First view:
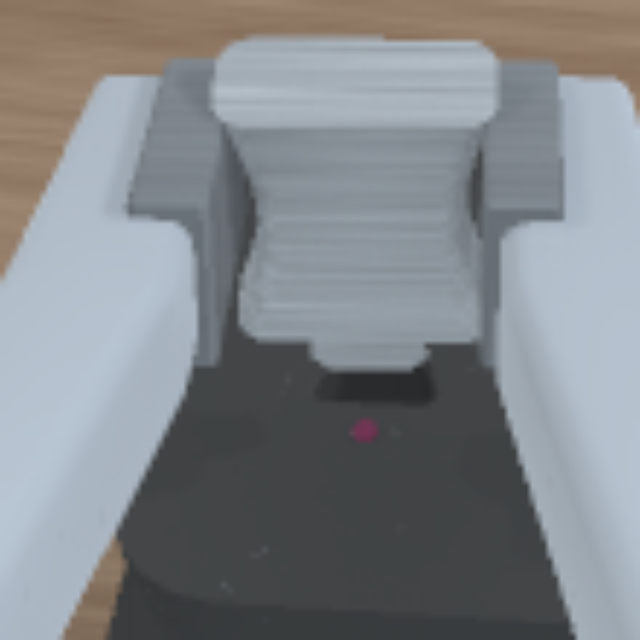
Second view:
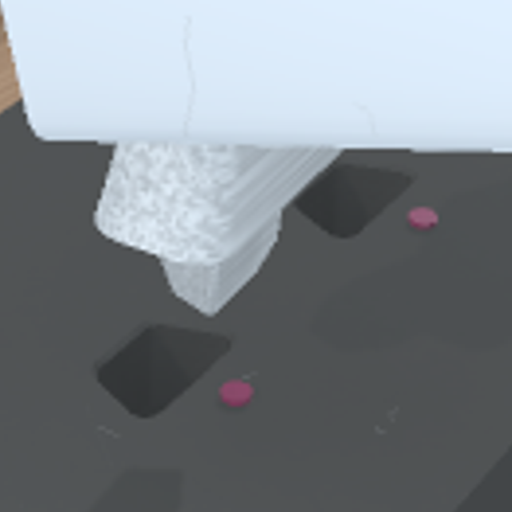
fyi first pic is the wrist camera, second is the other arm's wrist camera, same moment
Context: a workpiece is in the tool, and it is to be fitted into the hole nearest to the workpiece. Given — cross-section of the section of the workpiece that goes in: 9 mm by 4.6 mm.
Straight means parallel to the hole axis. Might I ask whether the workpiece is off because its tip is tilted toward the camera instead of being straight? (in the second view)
Yes
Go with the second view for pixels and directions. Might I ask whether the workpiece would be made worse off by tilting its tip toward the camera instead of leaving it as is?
Yes
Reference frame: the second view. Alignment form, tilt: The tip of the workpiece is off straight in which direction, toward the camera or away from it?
The tip is off straight by 5° toward the camera.
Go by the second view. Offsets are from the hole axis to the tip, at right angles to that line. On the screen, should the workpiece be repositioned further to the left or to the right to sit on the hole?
It should be repositioned further to the left.
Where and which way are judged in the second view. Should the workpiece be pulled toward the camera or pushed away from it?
pushed
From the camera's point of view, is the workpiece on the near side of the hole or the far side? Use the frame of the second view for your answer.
The near side.
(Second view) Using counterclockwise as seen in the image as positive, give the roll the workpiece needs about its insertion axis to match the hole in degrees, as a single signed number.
-7
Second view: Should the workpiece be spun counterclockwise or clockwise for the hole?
Clockwise
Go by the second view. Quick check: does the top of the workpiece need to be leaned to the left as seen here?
Yes.
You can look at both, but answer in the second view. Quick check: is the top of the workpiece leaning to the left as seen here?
No.
